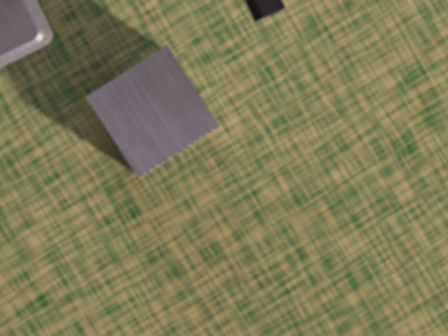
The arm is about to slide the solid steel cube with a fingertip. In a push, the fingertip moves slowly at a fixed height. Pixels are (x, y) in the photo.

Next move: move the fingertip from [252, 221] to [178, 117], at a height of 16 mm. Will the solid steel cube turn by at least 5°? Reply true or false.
true
